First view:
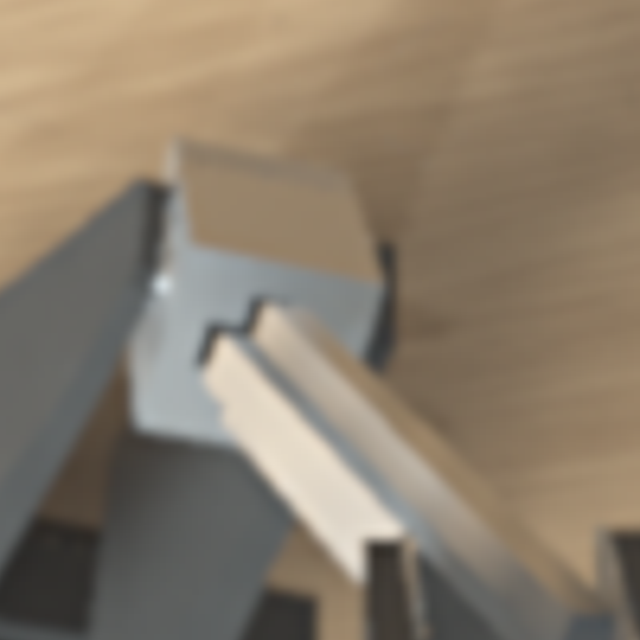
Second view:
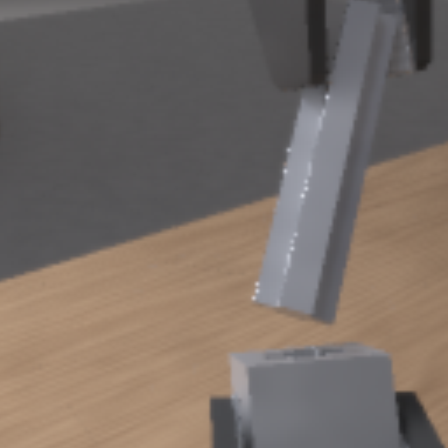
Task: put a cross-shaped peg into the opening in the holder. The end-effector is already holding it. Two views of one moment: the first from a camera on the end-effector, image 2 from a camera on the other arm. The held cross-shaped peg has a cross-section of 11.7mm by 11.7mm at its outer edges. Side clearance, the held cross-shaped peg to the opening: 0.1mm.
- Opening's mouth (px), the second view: [305, 353]
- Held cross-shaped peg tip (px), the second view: [292, 313]
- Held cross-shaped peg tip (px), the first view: [264, 364]
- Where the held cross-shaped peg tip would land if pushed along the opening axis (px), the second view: [296, 352]

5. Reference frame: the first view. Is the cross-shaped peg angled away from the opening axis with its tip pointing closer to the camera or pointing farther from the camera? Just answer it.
Closer

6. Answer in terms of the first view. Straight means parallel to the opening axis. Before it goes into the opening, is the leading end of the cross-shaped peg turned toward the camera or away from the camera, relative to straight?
toward

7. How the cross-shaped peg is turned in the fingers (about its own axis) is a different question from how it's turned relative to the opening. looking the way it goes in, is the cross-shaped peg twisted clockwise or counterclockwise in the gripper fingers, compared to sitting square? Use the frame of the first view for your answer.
clockwise

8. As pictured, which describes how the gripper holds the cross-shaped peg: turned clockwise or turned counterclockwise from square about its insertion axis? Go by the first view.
It's held turned clockwise from square.
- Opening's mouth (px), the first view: [260, 355]
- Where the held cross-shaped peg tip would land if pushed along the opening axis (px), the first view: [258, 334]
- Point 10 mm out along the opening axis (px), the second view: [297, 279]
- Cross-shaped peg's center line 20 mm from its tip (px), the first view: [374, 482]
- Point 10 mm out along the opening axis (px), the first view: [273, 415]
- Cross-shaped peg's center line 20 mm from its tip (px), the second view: [322, 178]

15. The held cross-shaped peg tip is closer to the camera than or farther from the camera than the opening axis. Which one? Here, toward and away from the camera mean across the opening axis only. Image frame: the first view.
Closer

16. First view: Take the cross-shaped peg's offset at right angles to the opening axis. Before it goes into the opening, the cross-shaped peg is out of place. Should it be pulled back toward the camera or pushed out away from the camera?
Pushed out

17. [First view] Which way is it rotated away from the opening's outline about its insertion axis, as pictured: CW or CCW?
CW

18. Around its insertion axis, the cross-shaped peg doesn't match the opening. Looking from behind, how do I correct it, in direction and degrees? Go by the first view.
Counter-clockwise by 7°
